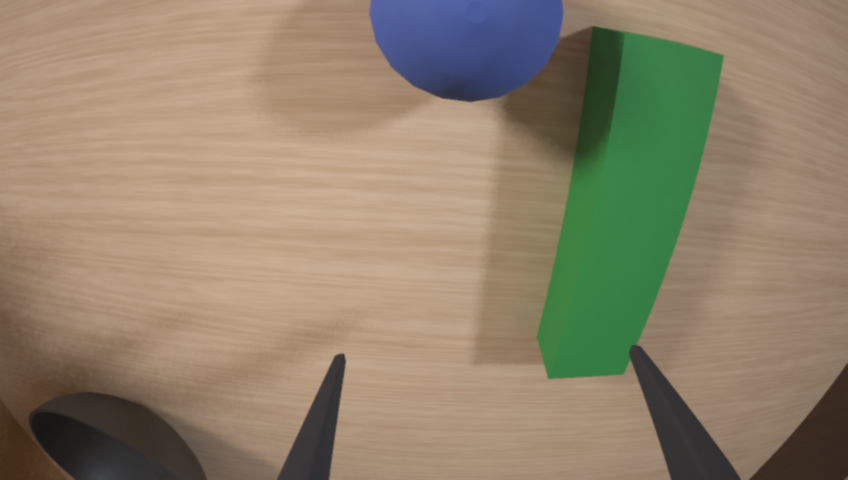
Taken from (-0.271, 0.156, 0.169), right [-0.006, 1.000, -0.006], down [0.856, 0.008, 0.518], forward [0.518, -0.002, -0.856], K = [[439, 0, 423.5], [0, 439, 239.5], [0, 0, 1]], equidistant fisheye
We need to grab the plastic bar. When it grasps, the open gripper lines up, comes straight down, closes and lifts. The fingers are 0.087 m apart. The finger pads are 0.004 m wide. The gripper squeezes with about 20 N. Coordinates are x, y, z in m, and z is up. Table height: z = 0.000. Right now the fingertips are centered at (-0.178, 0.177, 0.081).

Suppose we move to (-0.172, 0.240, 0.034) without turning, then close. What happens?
The fingers miss it, and close on air.

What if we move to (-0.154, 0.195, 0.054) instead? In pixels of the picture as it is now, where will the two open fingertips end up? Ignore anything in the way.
(410, 350) and (630, 341)

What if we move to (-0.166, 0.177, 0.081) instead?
(349, 384) and (618, 375)

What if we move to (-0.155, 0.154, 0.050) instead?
(305, 338) and (531, 337)

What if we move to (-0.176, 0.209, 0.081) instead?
(456, 363) and (709, 345)
